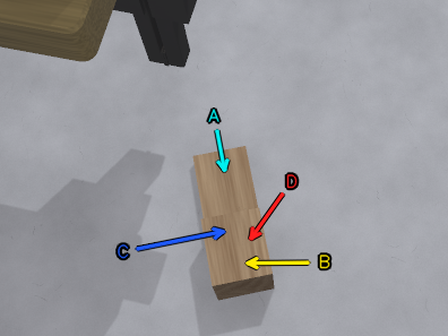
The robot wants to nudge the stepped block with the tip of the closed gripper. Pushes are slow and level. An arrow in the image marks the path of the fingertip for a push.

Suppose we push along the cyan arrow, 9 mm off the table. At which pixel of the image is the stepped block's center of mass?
(234, 235)

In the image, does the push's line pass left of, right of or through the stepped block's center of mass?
Through it

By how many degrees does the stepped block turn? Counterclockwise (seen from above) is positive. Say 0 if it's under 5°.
0
